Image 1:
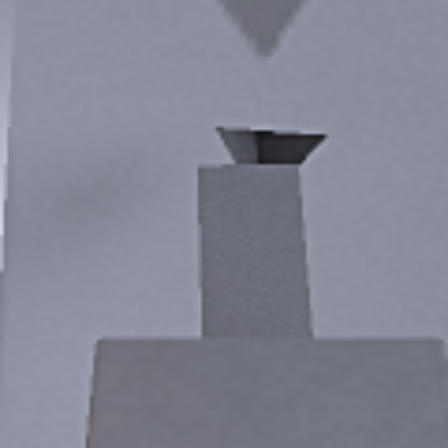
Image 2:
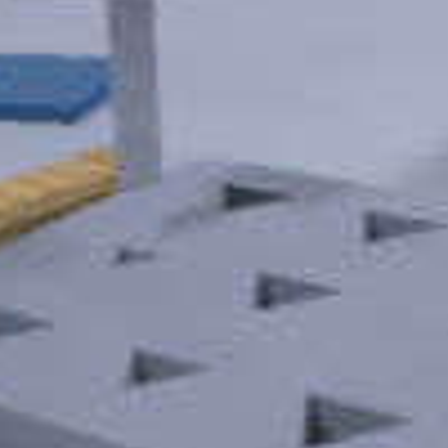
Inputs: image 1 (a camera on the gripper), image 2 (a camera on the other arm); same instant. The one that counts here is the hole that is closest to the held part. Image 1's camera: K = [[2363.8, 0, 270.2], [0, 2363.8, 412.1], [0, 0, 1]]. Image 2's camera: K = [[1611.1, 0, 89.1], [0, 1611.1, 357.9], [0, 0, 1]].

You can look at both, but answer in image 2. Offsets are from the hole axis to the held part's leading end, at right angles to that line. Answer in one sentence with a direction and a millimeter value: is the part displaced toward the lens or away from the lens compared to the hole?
It is displaced 4.9 mm away from the lens.

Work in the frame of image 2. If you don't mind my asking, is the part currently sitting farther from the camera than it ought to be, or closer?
farther

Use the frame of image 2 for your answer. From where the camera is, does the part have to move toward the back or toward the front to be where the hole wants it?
front

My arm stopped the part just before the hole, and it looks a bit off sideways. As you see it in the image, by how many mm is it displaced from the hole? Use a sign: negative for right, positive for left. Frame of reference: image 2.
-0.9 mm

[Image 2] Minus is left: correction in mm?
-0.9 mm

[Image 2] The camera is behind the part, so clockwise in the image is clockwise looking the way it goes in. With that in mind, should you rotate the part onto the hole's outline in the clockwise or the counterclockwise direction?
Rotate it in the clockwise direction.
